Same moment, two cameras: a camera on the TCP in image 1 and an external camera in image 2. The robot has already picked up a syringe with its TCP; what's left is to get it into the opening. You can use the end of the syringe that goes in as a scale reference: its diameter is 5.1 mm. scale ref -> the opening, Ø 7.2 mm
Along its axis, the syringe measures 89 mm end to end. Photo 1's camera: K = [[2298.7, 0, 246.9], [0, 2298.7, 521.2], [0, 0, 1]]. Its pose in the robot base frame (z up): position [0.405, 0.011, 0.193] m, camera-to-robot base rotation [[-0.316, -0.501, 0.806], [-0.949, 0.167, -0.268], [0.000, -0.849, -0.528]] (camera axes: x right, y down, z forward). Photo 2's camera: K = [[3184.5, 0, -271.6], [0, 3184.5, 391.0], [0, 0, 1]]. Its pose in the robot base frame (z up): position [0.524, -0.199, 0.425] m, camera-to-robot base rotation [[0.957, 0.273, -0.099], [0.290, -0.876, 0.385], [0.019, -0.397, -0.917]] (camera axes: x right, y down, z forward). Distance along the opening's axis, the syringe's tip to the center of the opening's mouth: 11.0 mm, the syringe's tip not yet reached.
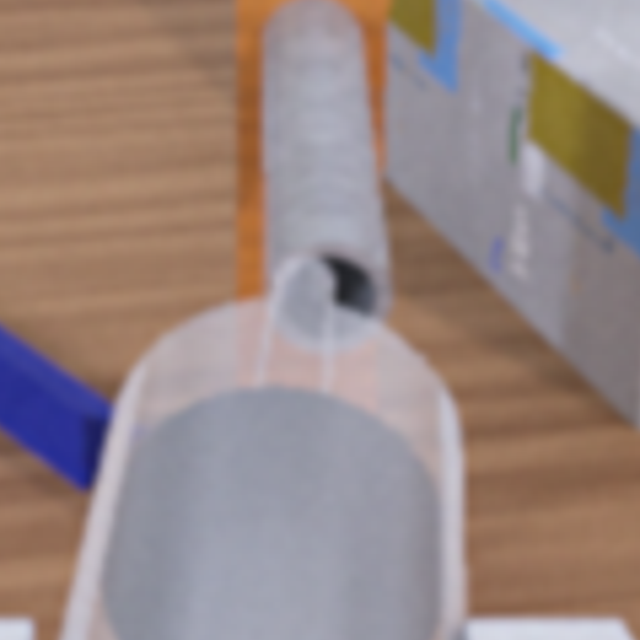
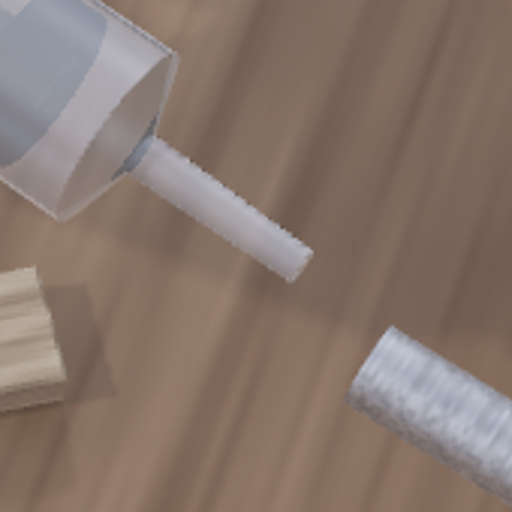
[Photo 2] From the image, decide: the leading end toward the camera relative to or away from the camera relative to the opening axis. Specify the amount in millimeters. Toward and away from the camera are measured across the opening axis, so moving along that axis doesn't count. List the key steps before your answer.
Photo 2: leading end at [302, 267], opening at [367, 363]
Photo 1: leading end at [303, 282], opening at [329, 298]
Let g be the gap along the axis, d the offset away from photo 2's camera, and s the offset downward in photo 2
s ≈ -5.1 mm
In photo 2 it looks 11.2 mm out along the axis: 1.0 g - 0.06 d = 11.2
In photo 1 it looks -1.3 mm out along the axis: 0.44 g + 0.76 d + 0.47 s = -1.3
Solving: g = 10.9 mm, d = -4.9 mm
Answer: toward, 4.9 mm

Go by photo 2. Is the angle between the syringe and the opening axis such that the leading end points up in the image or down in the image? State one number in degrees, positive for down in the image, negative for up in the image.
3

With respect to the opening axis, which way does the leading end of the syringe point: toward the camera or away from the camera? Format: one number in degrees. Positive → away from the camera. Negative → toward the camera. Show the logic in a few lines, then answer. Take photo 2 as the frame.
Leading end at [302, 267]
30 mm back along its center line: [75, 108]
If it were straight, that would be at [65, 120]
The difference has a component of 1.8 px away from the camera
At about 1.6 px/mm, that's 1.8 / 1.6 = 1.1 mm
Its tail end leans asin(1.1 / 30) = 2° that way, so its leading end points toward the camera
Answer: -2
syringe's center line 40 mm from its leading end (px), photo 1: [270, 595]
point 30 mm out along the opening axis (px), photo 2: [131, 217]
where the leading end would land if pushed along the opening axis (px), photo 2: [391, 321]
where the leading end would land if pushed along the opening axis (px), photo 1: [300, 218]
